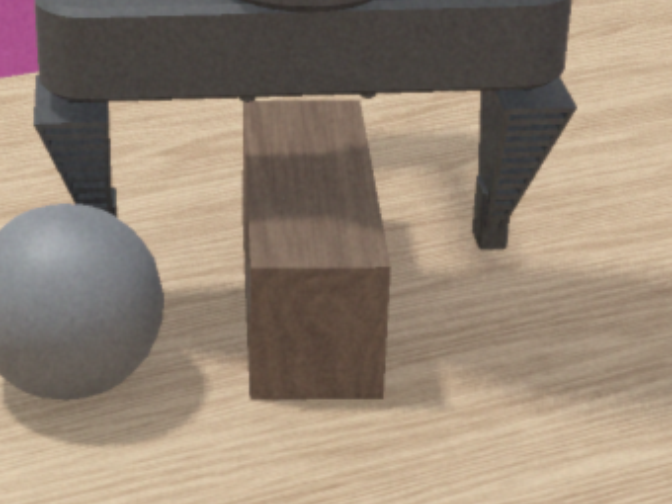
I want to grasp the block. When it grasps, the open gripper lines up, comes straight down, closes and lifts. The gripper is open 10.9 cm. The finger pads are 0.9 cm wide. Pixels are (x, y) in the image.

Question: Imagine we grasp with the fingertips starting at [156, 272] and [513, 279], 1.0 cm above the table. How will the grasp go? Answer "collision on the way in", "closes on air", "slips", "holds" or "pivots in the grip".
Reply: holds
